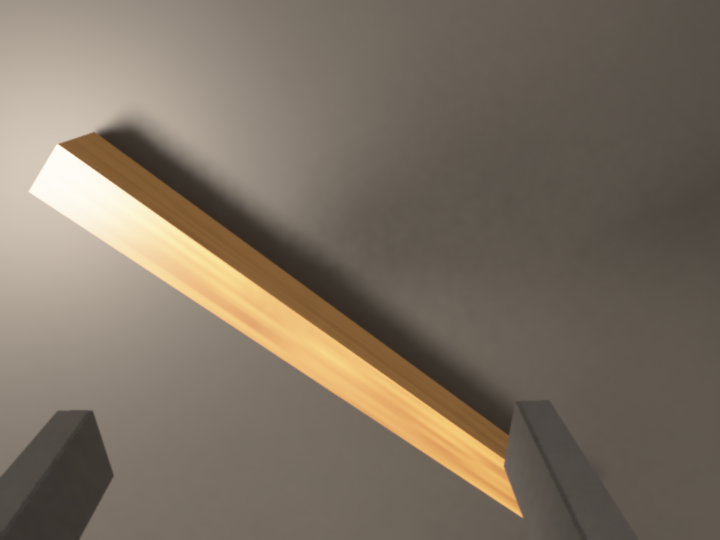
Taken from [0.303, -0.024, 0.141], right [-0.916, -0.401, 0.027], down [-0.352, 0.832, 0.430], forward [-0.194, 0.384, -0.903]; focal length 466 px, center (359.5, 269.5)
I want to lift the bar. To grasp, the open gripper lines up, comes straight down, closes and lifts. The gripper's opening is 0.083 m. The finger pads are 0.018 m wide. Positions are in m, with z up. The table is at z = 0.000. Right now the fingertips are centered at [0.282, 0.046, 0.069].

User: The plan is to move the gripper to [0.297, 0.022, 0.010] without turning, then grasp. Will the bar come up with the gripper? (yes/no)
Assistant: no
